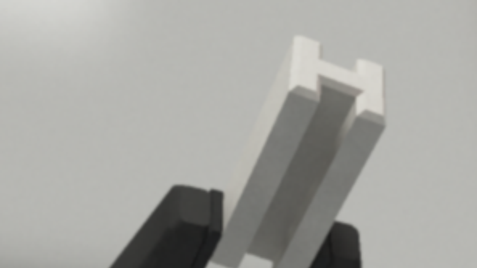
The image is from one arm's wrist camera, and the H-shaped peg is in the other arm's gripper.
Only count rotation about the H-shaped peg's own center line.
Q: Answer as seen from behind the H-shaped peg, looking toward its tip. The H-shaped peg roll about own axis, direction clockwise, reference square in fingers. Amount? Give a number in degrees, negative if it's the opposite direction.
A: -7
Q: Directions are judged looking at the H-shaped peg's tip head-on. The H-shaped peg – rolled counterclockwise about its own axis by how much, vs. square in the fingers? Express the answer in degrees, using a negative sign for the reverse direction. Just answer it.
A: -7
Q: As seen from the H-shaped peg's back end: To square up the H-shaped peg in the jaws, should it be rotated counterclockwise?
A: no
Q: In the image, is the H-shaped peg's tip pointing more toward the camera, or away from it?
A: toward
